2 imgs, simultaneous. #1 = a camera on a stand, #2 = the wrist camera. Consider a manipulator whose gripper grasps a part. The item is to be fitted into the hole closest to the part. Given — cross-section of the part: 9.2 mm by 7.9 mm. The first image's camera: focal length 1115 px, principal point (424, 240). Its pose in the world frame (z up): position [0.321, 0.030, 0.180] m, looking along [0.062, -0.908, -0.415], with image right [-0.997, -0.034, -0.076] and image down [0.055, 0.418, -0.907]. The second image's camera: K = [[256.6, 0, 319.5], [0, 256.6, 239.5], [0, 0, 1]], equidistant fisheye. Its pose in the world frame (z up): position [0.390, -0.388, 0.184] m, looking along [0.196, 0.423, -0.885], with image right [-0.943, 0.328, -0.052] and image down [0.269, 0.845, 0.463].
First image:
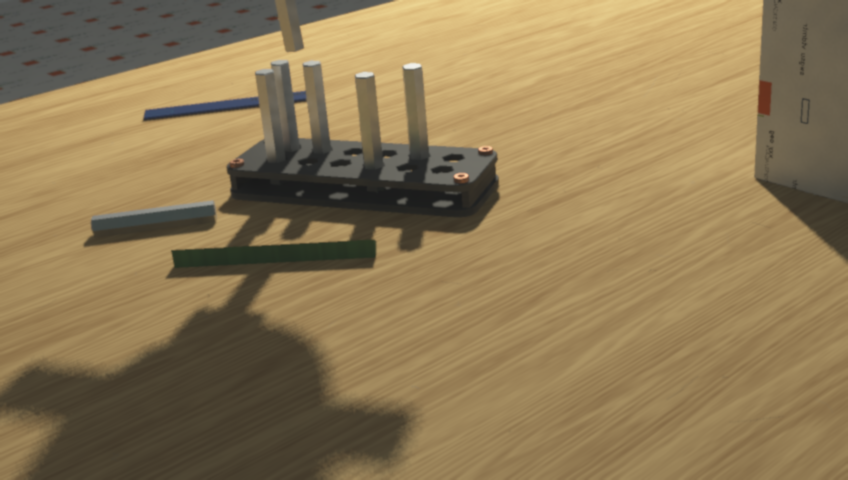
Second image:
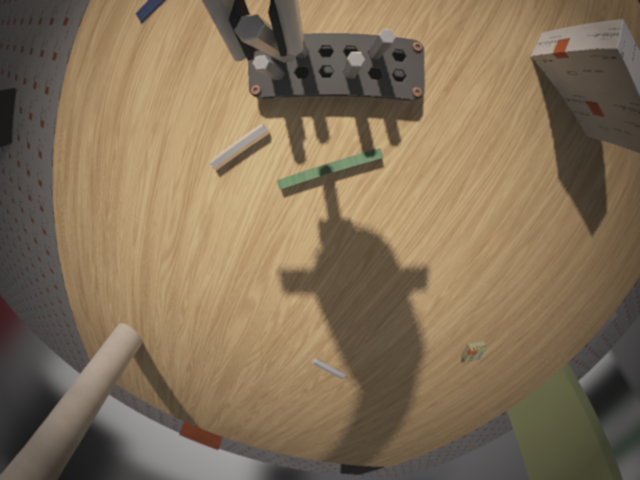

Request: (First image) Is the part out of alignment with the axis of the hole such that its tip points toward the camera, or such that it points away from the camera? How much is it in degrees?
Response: 2° away

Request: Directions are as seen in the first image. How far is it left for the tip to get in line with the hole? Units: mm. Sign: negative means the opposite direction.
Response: 0.4

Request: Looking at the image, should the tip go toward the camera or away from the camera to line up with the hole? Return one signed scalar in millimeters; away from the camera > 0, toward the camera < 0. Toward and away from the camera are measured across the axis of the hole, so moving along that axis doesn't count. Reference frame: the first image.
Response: -0.7
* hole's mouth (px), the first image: (308, 161)
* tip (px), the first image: (294, 49)
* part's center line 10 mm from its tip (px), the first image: (290, 26)
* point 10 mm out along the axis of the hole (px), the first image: (305, 139)
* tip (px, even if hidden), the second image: (288, 54)
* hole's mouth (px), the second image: (301, 72)
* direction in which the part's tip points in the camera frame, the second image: [0.10, -0.52, 0.85]
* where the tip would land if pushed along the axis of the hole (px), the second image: (301, 71)
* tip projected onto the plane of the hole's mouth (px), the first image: (308, 160)
